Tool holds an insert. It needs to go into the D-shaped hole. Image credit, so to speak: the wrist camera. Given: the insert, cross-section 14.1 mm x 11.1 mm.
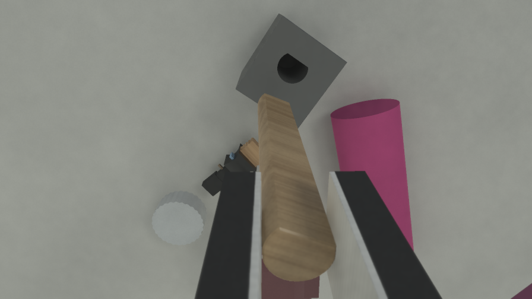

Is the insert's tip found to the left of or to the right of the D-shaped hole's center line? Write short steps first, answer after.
Leading end at (273, 106), D-shaped hole at (292, 68)
Gap along the axis ≈ 19.9 mm
Pushed straight in, it lands at (272, 95)
Its miss has a component of 19.6 px to the left
Scale that way ≈ 2.05 px/mm
Offset = 19.6 / 2.05 = 9.6 mm
So: left
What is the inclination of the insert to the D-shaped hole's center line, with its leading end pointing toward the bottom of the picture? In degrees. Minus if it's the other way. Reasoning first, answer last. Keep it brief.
Leading end at (273, 106)
50 mm back along its center line: (281, 151)
If it were straight, that would be at (277, 148)
The difference has a component of 3.0 px toward the bottom of the picture
At about 2.98 px/mm, that's 3.0 / 2.98 = 1.0 mm
Its back end leans asin(1.0 / 50) = 1° that way, so its leading end points toward the top of the picture
So: -1
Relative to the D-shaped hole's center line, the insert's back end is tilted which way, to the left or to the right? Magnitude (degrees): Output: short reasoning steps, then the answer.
Leading end at (273, 106)
50 mm back along its center line: (281, 151)
If it were straight, that would be at (277, 148)
The difference has a component of 4.5 px to the right
At about 3.22 px/mm, that's 4.5 / 3.22 = 1.4 mm
Its back end leans asin(1.4 / 50) = 2° that way, so its leading end points to the left
So: right, 2°
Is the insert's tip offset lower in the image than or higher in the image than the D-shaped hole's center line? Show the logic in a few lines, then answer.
Leading end at (273, 106), D-shaped hole at (292, 68)
Gap along the axis ≈ 19.9 mm
Pushed straight in, it lands at (272, 95)
Its miss has a component of 27.2 px toward the bottom of the picture
Scale that way ≈ 2.05 px/mm
Offset = 27.2 / 2.05 = 13.3 mm
So: lower
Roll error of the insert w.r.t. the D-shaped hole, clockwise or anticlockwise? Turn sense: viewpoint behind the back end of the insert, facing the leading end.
anticlockwise
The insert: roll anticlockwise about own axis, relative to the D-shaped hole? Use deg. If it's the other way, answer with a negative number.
12
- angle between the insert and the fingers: 2°
